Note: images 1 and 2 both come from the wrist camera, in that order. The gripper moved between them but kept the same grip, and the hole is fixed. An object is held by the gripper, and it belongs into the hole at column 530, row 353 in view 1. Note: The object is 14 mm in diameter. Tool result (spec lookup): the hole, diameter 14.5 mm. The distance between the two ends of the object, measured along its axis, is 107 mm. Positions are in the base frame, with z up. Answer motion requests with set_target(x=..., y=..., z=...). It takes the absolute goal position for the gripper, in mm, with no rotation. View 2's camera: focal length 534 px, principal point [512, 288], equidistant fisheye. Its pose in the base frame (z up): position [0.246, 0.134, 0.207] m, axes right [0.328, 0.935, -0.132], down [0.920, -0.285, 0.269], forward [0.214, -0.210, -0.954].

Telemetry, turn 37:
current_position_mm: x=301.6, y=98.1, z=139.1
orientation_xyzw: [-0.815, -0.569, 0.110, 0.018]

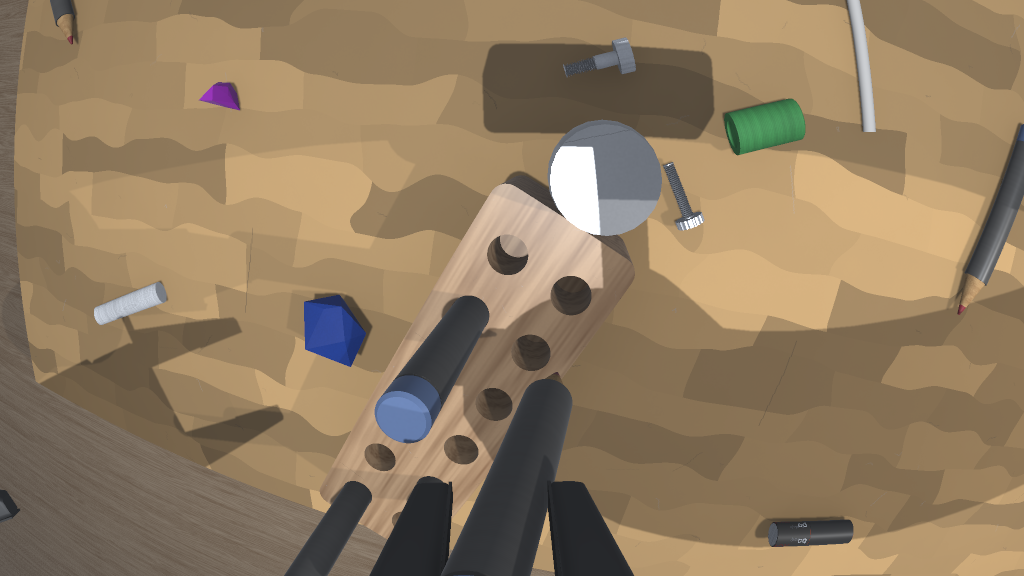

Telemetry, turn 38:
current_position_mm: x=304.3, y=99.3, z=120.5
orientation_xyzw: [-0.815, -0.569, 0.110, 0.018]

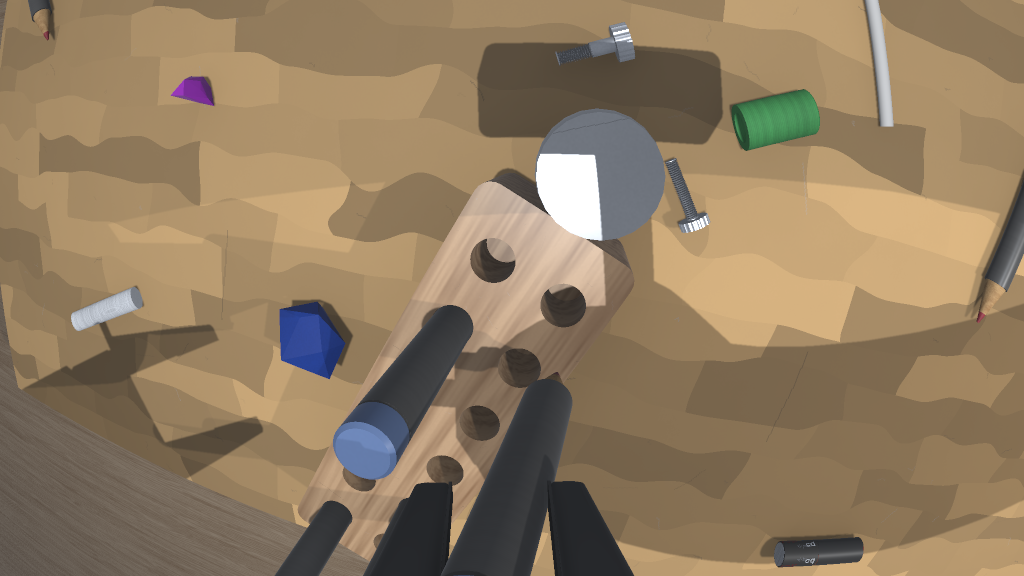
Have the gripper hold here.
set_target(x=304.3, y=99.3, z=120.5)

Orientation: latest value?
[-0.815, -0.569, 0.110, 0.018]
